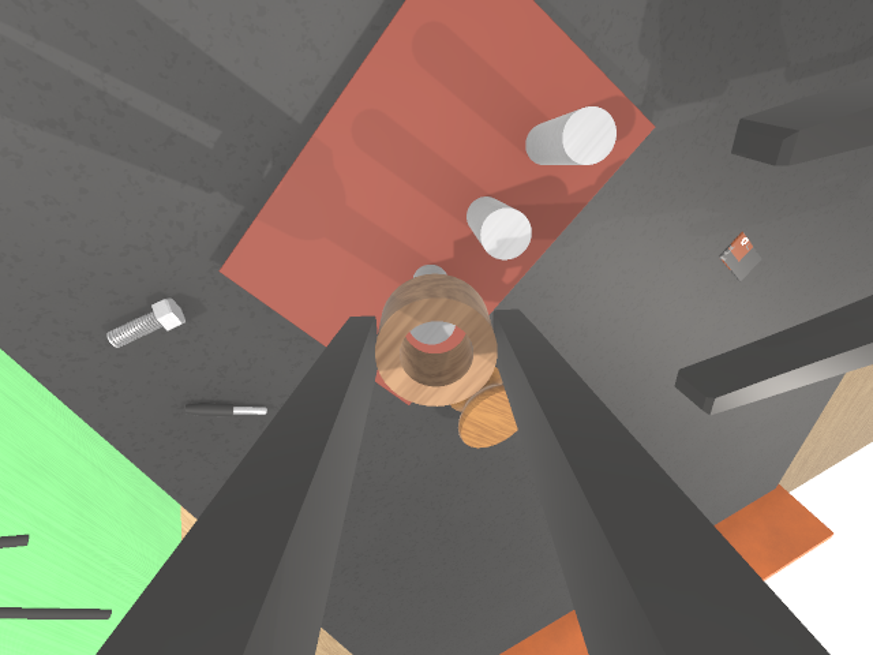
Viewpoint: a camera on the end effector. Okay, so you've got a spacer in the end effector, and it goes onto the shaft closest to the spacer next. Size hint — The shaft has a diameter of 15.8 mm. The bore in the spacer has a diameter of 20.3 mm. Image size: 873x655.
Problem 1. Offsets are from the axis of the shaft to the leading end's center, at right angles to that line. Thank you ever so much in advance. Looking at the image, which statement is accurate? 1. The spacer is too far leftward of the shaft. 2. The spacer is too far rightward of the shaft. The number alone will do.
2
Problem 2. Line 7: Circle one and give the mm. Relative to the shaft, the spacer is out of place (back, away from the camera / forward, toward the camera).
Forward, toward the camera, 1 mm
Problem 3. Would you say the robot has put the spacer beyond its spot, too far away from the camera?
No
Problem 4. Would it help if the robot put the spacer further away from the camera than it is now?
Yes
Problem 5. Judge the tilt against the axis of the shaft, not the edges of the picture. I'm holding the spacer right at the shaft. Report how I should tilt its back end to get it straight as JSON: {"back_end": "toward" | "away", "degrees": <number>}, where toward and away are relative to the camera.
{"back_end": "toward", "degrees": 6.2}
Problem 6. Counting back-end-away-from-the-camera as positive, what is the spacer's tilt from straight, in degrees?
6.2 degrees
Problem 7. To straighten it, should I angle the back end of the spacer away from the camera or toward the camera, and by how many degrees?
Toward the camera, 6.2 degrees
